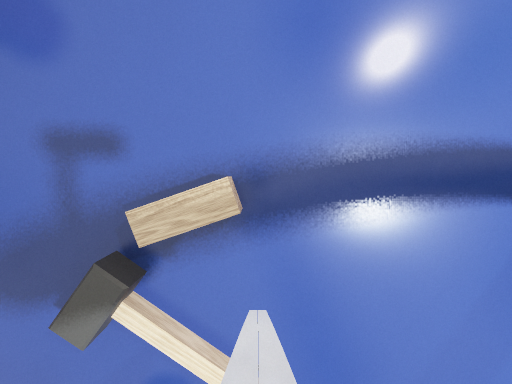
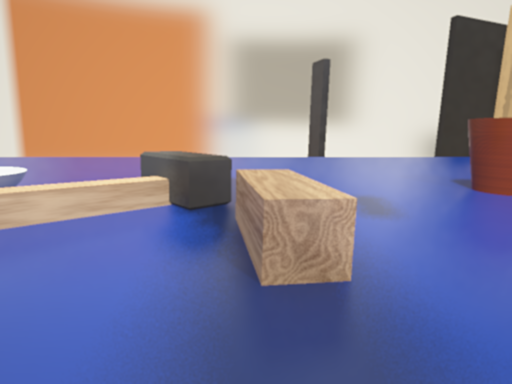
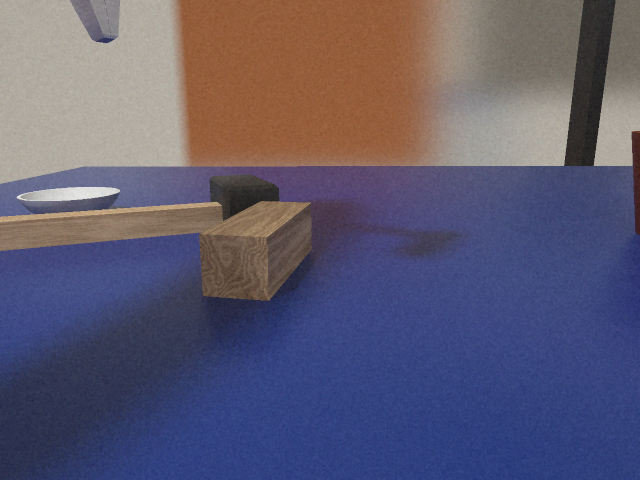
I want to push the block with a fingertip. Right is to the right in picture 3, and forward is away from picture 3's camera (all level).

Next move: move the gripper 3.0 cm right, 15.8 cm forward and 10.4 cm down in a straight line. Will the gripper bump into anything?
Yes
